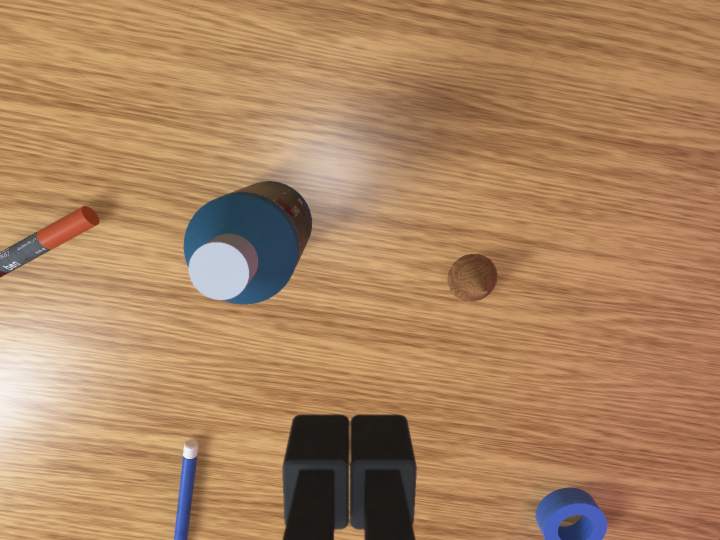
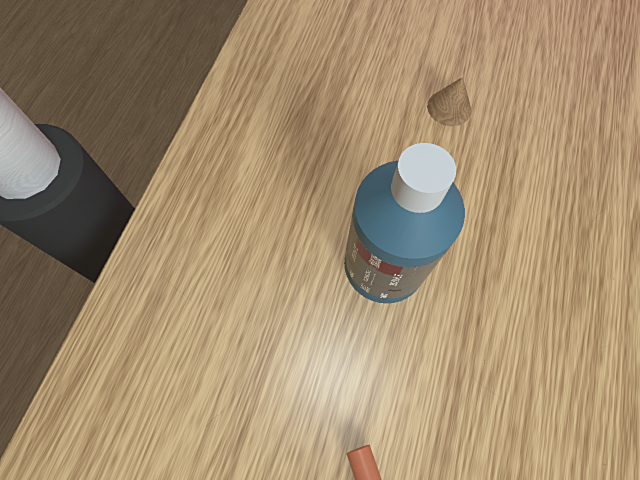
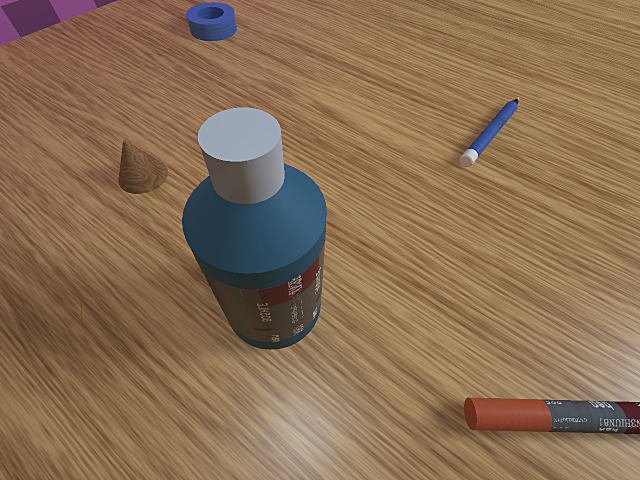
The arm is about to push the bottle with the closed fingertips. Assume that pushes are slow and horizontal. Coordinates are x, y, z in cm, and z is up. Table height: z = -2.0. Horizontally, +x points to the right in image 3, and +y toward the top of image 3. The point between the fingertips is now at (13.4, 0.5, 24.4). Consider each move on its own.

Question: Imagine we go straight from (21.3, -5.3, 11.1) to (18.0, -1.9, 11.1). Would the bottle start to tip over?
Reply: Yes

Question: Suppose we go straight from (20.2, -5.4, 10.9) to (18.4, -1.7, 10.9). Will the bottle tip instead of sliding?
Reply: Yes

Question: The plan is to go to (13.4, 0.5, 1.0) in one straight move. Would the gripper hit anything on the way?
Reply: Yes.

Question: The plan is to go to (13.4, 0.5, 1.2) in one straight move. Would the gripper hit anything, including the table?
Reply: Yes
